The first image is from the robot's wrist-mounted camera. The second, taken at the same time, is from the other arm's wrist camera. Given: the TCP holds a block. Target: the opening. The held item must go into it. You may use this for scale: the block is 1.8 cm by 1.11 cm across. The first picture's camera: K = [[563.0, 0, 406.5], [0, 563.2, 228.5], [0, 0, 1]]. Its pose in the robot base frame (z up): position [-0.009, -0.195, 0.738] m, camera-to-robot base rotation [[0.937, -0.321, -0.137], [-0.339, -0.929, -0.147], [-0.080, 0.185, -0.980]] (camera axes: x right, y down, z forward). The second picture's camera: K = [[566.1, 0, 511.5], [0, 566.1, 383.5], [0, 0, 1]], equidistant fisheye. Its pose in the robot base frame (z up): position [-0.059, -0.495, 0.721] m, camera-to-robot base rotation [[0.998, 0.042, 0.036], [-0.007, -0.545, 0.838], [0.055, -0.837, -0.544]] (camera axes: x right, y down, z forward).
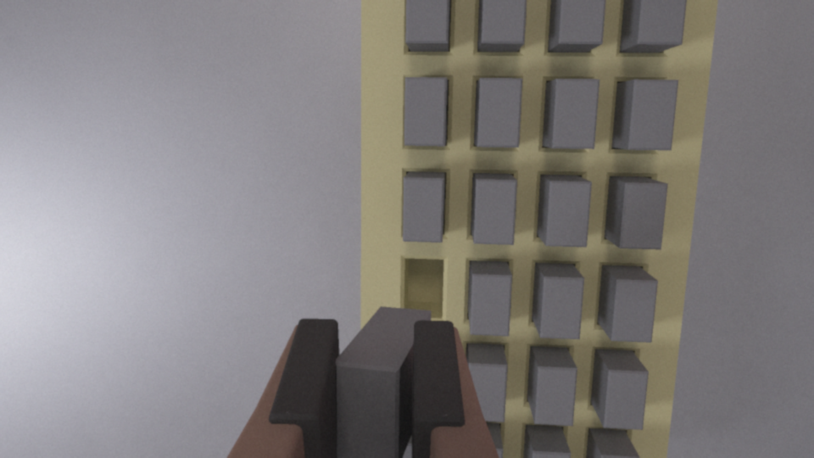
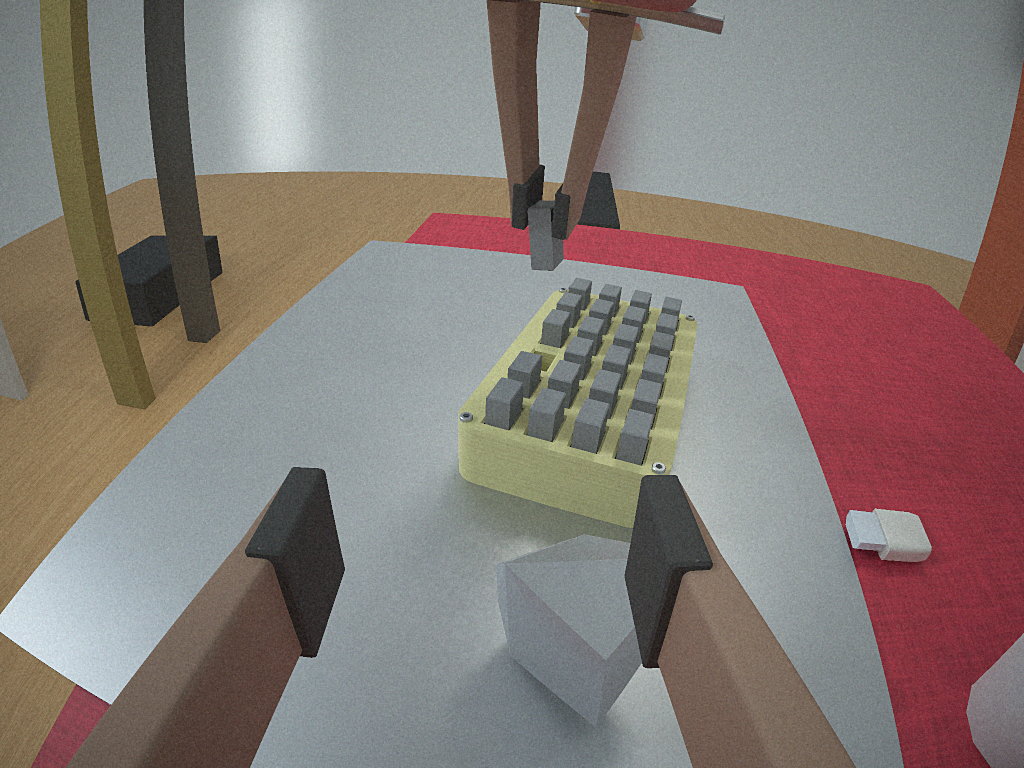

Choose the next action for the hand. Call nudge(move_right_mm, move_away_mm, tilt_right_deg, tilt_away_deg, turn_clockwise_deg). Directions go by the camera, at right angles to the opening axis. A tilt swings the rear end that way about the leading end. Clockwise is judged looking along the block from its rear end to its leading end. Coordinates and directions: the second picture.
nudge(0.6, -2.8, 8, -2, 0)
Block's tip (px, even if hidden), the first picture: (405, 347)
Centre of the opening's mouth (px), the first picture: (423, 289)
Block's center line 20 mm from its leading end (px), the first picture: (381, 388)
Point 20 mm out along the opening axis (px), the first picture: (419, 310)
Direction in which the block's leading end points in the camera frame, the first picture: [0.21, -0.18, 0.96]
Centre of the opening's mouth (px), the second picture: (540, 359)
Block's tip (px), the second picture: (548, 264)
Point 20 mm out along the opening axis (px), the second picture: (543, 325)
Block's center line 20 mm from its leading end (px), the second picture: (545, 225)
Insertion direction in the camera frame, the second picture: [-0.05, 0.84, 0.54]
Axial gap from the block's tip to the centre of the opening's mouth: 52 mm
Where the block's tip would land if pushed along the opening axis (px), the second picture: (539, 356)
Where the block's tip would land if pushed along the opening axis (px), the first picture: (419, 281)
